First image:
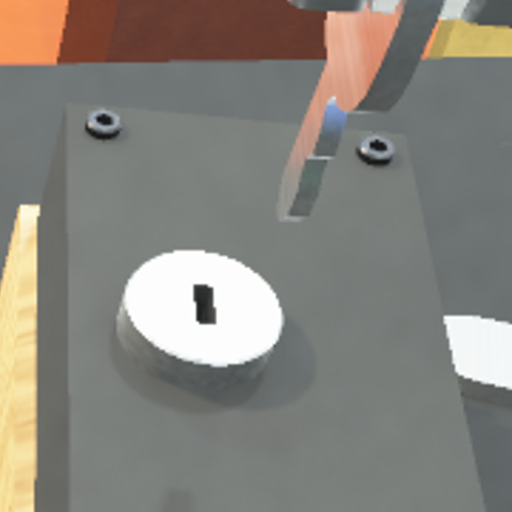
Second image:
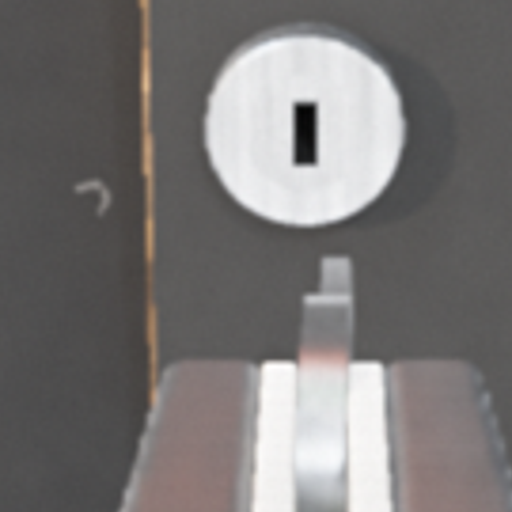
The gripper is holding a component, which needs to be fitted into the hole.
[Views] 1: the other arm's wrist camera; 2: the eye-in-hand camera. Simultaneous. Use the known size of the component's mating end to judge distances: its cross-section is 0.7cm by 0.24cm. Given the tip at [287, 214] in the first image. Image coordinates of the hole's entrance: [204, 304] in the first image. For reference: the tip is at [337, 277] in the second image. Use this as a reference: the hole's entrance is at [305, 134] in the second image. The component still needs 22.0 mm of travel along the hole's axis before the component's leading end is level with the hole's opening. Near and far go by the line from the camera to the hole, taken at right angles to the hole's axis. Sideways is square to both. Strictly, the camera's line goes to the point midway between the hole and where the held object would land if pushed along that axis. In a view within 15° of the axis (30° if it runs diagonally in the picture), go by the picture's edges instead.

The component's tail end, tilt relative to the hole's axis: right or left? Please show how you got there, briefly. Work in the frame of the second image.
Tip at [337, 277]
30 mm back along its center line: [326, 457]
If it were straight, that would be at [340, 448]
The difference has a component of 13.7 px left
At about 13.0 px/mm, that's 13.7 / 13.0 = 1.1 mm
Its tail end leans asin(1.1 / 30) = 2° that way, so its tip points right
Final answer: Left
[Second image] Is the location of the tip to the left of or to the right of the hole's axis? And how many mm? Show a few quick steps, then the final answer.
Tip at [337, 277], hole at [305, 134]
Gap along the axis ≈ 22.0 mm
Pushed straight in, it lands at [335, 187]
Its miss has a component of 30.6 px right
Scale that way ≈ 9.39 px/mm
Offset = 30.6 / 9.39 = 3.3 mm
Final answer: 3.3 mm right
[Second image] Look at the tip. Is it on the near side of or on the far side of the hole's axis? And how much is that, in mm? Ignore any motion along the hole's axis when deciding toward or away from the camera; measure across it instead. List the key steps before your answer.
The second image: tip at [337, 277], hole at [305, 134]
The first image: tip at [287, 214], hole at [204, 304]
Let g be the gap along the axis, d the offset away from the second image's camera, and s the offset to the right in the second image
s ≈ 3.3 mm
In the second image it looks 13.3 mm out along the axis: 0.35 g + 0.94 d - 0.02 s = 13.3
In the first image it looks 13.0 mm out along the axis: 0.73 g - 0.65 d + 0.22 s = 13.0
Solving: g = 22.1 mm, d = 6.0 mm
Final answer: 6.0 mm to the far side
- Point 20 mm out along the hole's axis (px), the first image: [251, 190]
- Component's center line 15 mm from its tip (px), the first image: [328, 114]
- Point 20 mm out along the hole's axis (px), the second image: [302, 209]
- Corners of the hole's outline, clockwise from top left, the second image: [291, 100], [318, 100], [318, 167], [291, 167]
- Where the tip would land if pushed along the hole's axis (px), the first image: [232, 339]
